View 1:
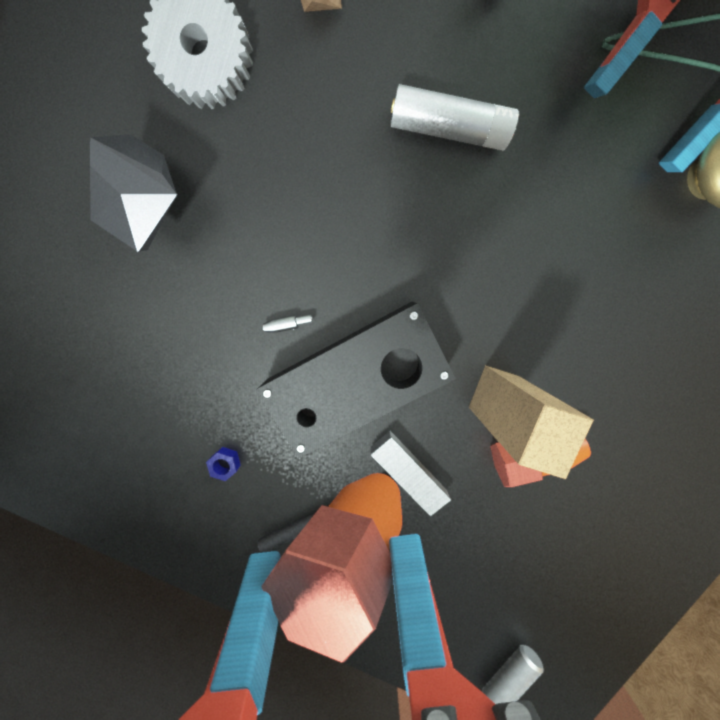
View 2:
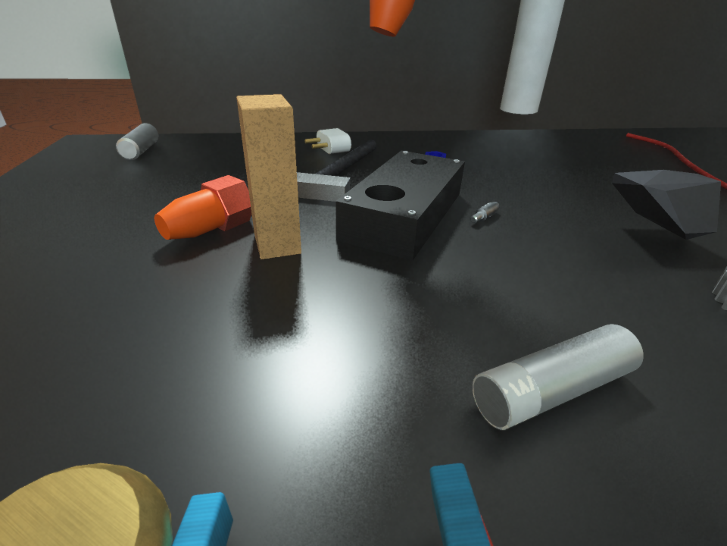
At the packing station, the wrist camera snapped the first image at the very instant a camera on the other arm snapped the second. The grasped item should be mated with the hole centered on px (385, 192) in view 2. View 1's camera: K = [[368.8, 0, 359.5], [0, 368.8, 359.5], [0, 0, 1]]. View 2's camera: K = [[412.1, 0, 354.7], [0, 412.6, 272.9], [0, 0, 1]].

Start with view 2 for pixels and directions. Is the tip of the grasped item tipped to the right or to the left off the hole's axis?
left
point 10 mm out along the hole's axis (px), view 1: [403, 372]
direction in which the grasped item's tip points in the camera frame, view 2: [-0.29, 0.89, 0.34]
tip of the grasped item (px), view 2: [382, 31]
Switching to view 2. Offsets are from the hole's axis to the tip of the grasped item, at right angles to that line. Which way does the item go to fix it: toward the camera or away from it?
Toward the camera, 34.9 mm.
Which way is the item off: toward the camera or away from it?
Away from the camera, 34.9 mm.
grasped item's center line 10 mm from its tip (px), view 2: [388, 13]
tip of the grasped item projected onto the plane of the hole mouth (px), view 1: [374, 416]
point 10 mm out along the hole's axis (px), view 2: [386, 177]
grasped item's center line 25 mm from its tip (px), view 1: [358, 530]
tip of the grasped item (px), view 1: [380, 491]
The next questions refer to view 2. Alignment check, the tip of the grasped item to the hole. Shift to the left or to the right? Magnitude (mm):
7.2 mm right
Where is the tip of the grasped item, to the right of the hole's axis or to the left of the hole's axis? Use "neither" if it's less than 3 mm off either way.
left
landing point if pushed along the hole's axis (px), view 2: [375, 172]
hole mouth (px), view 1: [401, 368]
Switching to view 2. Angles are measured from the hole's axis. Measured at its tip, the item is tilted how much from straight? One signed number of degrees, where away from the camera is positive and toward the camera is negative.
-14°
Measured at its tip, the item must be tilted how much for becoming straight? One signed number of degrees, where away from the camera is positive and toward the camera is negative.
+14°
